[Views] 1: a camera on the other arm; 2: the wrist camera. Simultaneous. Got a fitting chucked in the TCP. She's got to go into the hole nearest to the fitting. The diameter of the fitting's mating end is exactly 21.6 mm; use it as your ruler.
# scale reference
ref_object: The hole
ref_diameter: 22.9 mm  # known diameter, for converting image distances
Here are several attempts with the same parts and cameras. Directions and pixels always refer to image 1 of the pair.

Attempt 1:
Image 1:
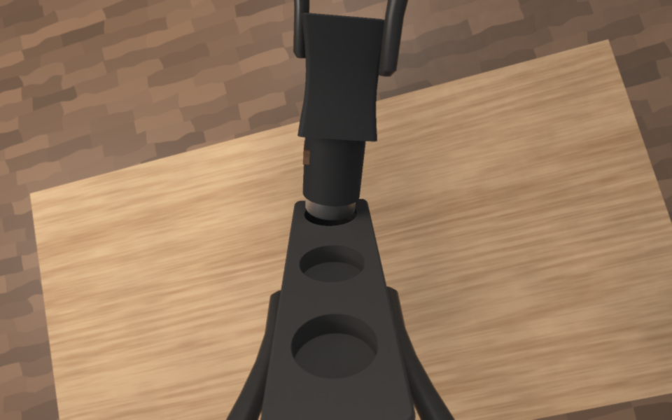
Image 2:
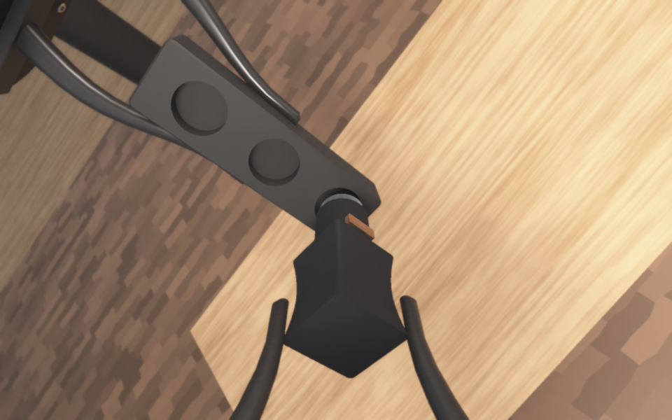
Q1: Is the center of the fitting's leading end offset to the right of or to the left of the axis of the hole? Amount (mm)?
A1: Left, 0.2 mm

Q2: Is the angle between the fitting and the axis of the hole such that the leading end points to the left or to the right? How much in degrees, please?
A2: Left, 5.7°
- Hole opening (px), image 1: [330, 213]

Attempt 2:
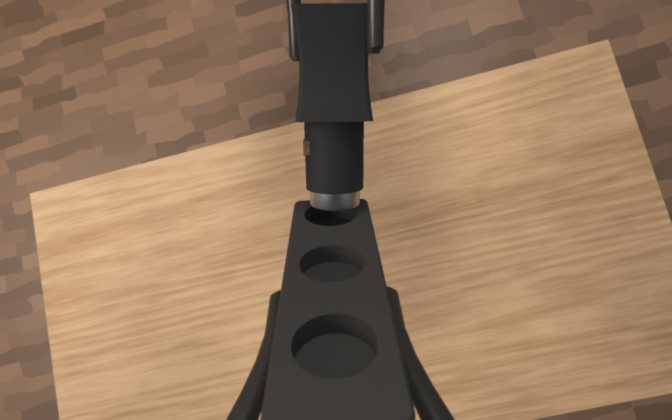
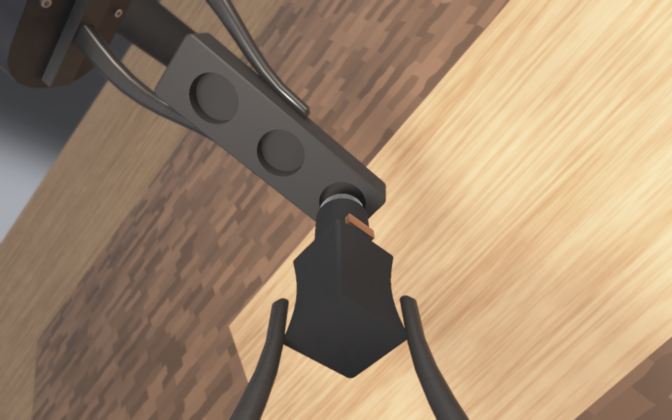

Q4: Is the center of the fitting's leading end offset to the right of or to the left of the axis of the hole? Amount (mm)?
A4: Right, 2.0 mm

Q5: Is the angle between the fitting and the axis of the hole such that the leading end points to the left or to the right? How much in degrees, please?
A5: Left, 1.0°
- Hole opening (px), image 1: [330, 213]

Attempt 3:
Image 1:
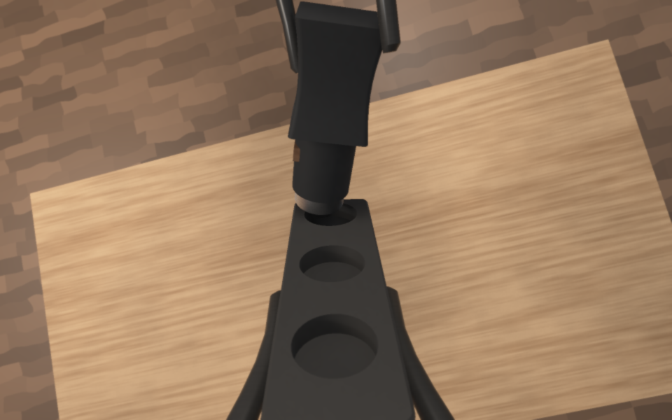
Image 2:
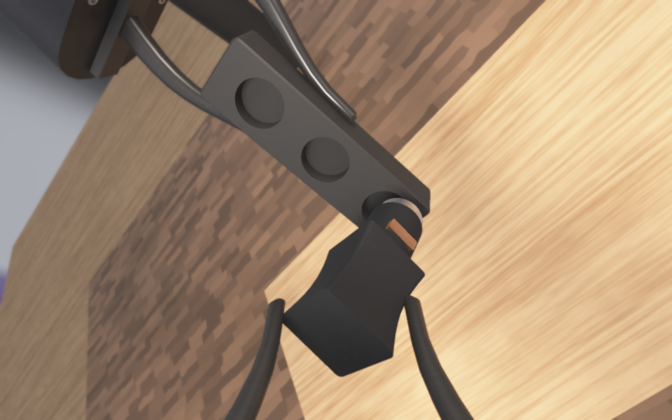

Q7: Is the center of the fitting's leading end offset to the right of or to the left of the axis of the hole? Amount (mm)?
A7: Left, 4.9 mm

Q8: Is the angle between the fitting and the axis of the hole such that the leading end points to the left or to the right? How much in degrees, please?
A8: Left, 8.2°
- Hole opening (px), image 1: [330, 213]

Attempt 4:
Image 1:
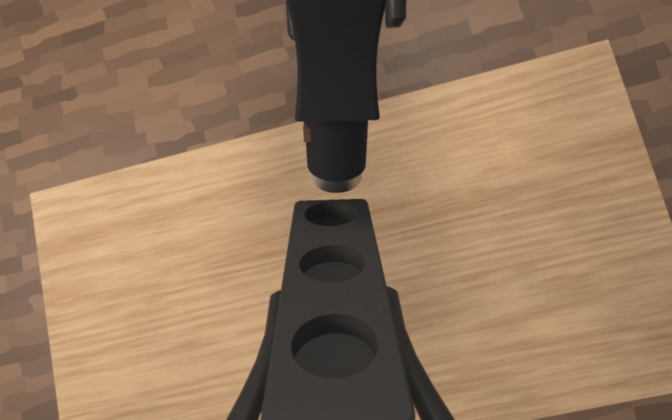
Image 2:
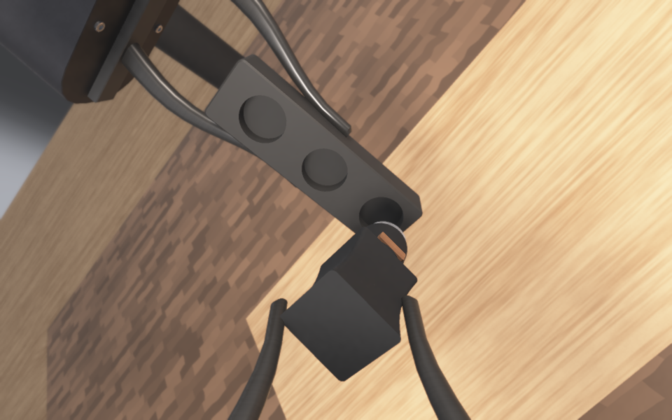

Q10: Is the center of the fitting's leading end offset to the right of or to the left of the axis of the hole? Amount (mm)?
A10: Right, 3.0 mm

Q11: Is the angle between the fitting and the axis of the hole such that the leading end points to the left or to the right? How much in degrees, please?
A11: Left, 0.8°
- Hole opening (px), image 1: [330, 213]

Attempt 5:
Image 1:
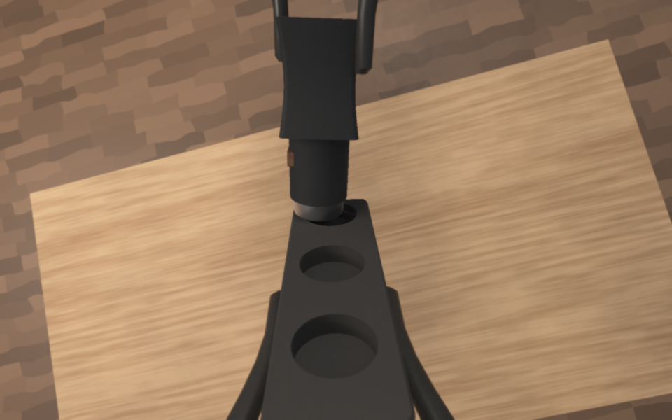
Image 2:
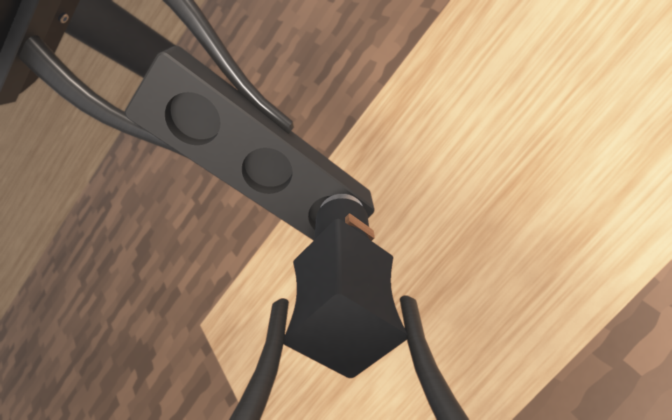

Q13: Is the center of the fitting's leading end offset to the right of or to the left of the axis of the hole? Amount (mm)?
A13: Left, 5.3 mm

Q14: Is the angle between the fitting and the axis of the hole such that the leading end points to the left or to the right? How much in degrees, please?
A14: Left, 3.2°
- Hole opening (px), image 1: [330, 213]

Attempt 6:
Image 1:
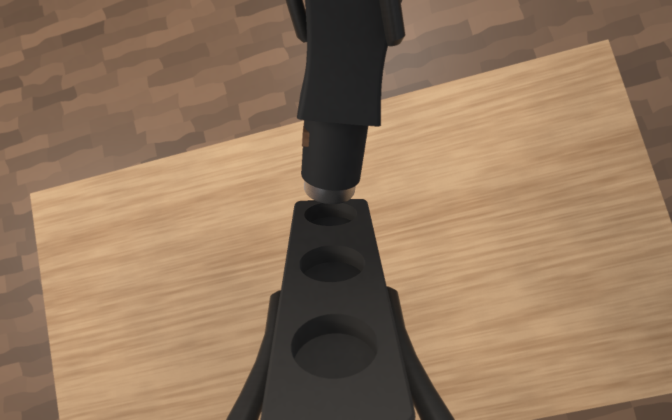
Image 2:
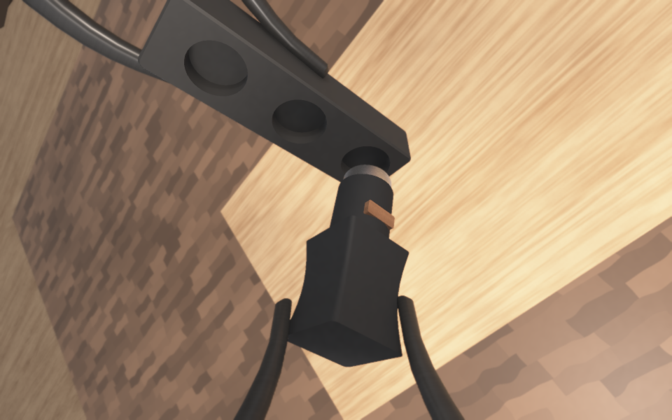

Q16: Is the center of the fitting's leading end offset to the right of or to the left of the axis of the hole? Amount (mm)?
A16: Left, 0.3 mm

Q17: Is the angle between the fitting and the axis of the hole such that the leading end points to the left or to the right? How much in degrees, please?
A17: Left, 7.1°
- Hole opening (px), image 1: [330, 213]
